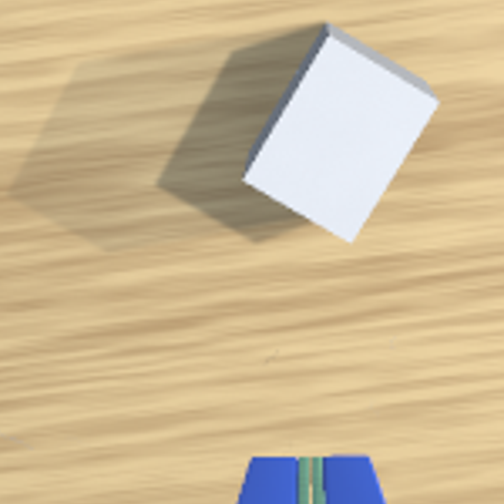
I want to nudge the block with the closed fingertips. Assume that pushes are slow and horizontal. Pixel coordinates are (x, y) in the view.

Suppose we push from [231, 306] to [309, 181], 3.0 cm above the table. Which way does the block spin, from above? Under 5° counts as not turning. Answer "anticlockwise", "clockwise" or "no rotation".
no rotation
